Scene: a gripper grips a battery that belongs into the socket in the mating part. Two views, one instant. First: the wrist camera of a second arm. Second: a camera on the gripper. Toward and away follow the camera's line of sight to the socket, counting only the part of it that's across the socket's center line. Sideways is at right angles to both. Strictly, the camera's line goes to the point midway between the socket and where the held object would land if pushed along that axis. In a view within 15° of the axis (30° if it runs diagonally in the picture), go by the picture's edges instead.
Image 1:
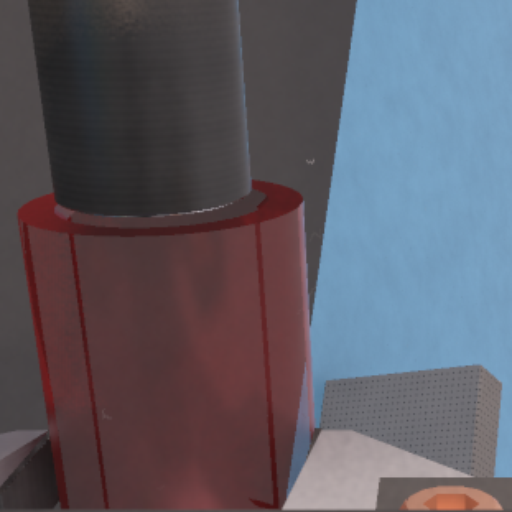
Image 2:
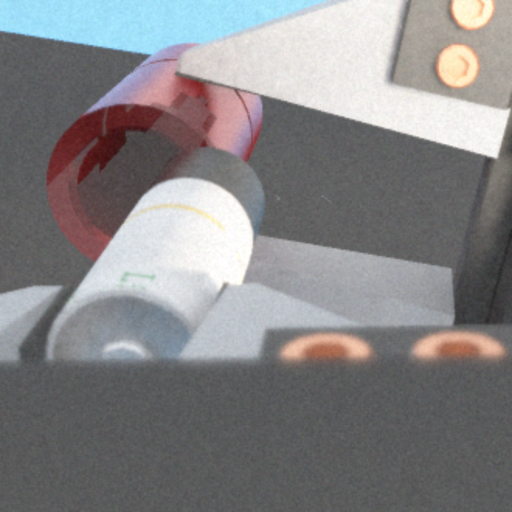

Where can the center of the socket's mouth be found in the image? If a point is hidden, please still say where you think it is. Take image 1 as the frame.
(163, 203)
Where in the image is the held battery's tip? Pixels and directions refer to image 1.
(155, 197)
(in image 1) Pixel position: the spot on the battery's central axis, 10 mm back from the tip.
(140, 57)
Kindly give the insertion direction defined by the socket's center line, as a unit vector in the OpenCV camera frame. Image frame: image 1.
[0.01, 0.92, 0.40]
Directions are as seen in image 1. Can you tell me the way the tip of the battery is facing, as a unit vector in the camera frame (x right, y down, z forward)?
[0.01, 0.92, 0.40]
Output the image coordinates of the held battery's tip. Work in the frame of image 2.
(209, 200)
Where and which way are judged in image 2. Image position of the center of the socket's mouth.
(135, 191)
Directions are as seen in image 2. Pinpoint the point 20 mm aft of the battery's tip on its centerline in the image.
(183, 251)
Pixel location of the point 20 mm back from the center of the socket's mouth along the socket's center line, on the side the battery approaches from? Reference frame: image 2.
(100, 240)
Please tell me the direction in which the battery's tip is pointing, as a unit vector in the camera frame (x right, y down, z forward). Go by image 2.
[-0.02, -0.36, 0.93]
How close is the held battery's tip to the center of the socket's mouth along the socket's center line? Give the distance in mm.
2.5 mm
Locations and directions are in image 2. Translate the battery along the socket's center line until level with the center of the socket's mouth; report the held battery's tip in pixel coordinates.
(212, 195)
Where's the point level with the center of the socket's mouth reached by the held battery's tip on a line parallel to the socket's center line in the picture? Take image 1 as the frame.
(158, 230)
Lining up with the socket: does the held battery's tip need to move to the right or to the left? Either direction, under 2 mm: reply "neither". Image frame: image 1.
neither
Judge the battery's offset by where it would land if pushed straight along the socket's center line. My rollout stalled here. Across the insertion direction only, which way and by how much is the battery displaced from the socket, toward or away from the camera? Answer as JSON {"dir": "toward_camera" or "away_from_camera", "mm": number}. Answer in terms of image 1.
{"dir": "toward_camera", "mm": 9.8}
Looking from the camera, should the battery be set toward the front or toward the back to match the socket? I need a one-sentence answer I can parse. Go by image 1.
It should be set toward the back.
